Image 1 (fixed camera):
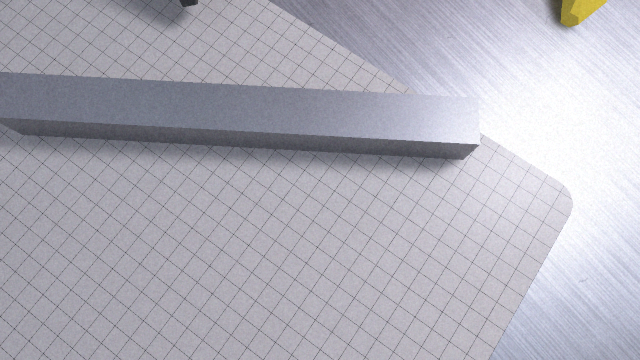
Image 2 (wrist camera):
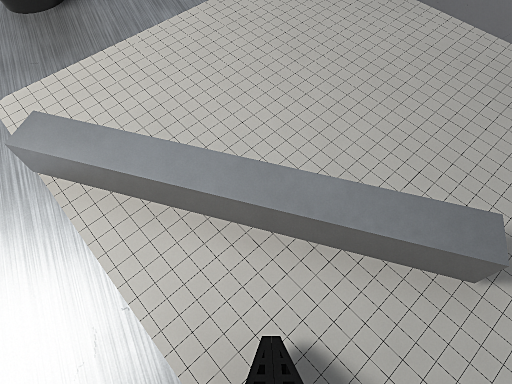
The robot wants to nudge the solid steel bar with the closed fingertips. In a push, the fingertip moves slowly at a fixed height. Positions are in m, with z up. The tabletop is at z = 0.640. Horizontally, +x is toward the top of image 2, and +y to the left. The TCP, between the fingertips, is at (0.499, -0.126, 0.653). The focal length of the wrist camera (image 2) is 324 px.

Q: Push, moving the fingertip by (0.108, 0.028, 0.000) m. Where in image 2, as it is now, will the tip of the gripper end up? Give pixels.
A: (220, 149)

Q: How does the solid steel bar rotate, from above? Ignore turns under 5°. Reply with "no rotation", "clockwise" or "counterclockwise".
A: no rotation
